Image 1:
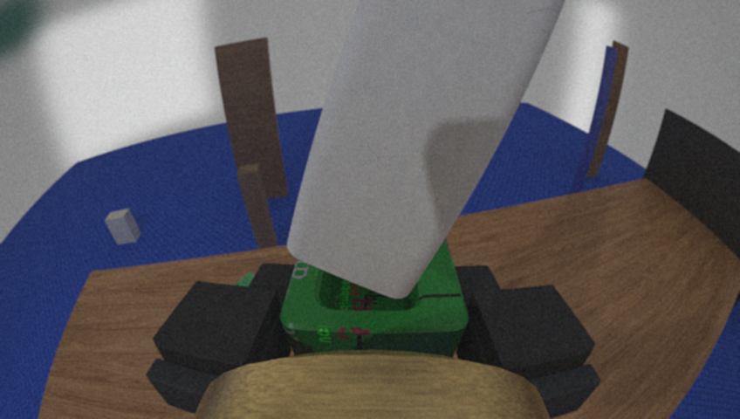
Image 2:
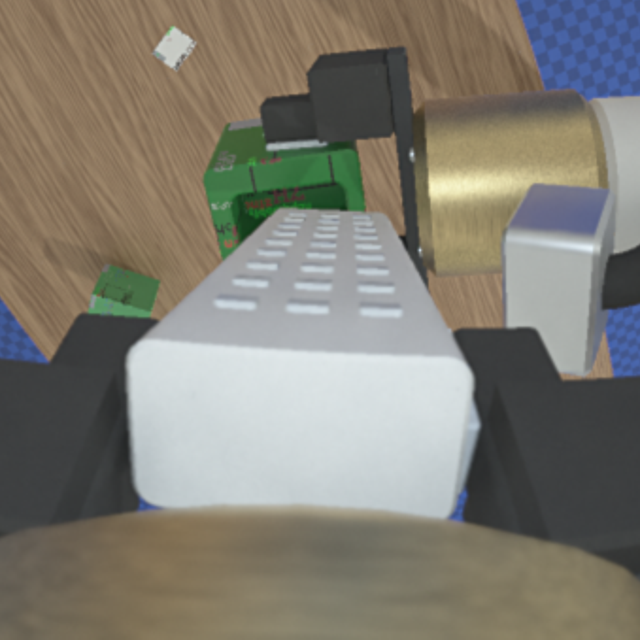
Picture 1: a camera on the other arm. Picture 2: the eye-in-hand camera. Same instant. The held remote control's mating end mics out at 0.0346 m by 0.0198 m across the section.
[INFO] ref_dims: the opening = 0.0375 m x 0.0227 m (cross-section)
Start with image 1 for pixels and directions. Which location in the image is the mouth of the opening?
(370, 250)
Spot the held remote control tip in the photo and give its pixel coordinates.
(367, 220)
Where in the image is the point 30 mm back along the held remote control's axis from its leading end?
(433, 65)
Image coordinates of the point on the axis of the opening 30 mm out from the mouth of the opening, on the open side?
(369, 139)
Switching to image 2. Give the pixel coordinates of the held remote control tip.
(330, 243)
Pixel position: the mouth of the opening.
(290, 220)
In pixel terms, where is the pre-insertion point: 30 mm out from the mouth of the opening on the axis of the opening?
(286, 267)
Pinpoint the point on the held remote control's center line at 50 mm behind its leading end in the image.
(323, 278)
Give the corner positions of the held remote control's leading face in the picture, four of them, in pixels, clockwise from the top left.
(275, 209), (387, 214), (384, 276), (273, 270)
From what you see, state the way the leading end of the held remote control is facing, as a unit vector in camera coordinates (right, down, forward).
[0.07, -0.07, 1.00]
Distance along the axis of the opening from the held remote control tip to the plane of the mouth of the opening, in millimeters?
18 mm
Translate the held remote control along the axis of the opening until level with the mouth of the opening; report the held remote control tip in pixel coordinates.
(328, 216)
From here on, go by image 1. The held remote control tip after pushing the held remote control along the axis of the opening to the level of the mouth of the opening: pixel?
(367, 286)
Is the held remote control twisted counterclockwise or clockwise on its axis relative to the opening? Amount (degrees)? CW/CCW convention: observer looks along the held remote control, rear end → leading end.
Clockwise, 10°
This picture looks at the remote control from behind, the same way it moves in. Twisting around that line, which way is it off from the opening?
Clockwise.
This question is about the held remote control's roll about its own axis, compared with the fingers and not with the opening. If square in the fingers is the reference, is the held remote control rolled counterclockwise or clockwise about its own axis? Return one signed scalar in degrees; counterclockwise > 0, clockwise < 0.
0
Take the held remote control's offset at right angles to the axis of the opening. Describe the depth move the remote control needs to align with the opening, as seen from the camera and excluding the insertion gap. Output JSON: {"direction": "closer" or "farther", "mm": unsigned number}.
{"direction": "farther", "mm": 13}
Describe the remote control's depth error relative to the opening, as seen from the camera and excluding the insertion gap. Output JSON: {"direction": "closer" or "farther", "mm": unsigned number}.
{"direction": "closer", "mm": 13}
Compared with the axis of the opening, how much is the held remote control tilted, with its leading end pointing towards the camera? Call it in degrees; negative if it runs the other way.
-1
